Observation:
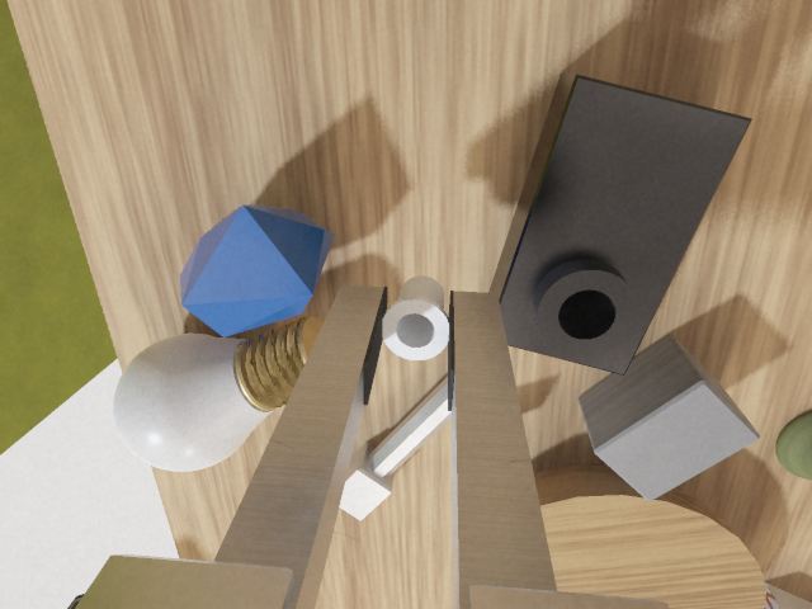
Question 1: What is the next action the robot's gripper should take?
Shift the gripped insert 43.3 mm to the right and 14.6 mm further from the camera. Then push it straight in.
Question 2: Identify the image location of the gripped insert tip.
(422, 296)
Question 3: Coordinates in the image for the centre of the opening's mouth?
(586, 315)
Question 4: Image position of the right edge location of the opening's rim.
(615, 311)
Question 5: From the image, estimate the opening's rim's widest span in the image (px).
58 px
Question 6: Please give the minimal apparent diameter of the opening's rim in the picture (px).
49 px
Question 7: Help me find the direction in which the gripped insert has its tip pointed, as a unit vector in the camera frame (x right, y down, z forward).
[0.12, -0.43, 0.89]
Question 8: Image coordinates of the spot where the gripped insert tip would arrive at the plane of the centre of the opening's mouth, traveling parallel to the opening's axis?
(424, 288)
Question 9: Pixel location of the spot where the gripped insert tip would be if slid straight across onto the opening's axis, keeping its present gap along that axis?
(590, 324)
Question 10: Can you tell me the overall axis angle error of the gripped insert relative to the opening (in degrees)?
1°
